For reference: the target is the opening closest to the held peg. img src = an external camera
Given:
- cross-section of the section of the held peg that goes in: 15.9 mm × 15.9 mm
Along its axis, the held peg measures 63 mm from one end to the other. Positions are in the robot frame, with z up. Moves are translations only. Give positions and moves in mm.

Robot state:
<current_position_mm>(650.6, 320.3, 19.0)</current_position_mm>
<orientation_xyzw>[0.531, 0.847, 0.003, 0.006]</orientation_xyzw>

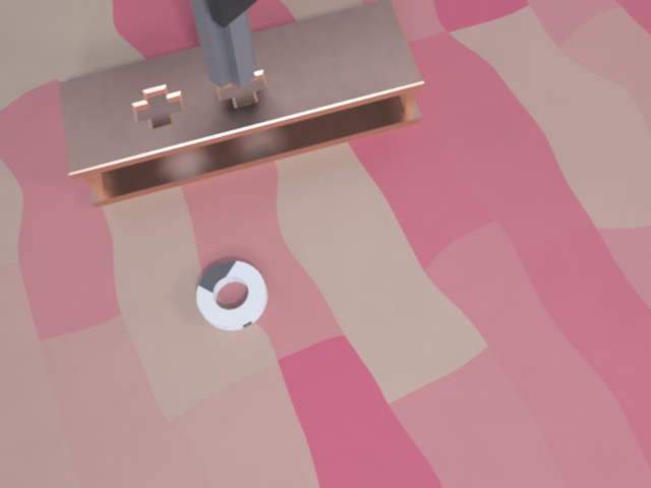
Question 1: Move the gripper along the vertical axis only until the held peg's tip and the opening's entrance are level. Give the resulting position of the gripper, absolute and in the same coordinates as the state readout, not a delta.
(650.6, 320.3, 11.8)
